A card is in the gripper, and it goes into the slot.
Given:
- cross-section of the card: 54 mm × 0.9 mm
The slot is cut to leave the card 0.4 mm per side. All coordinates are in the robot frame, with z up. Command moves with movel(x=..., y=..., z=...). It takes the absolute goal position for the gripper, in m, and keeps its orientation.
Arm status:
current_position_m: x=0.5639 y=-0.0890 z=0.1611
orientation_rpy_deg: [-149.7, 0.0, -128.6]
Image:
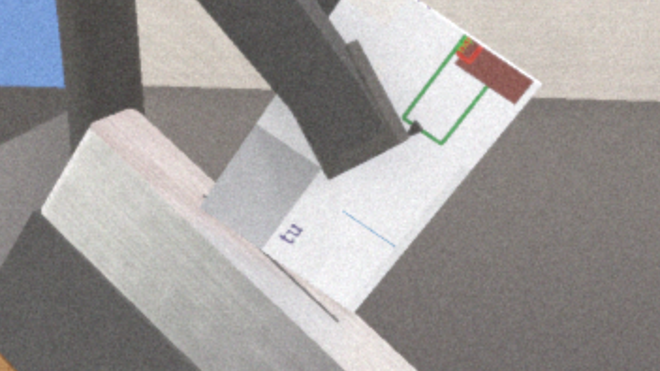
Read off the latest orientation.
[-149.7, 0.0, -128.6]
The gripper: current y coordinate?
-0.0890
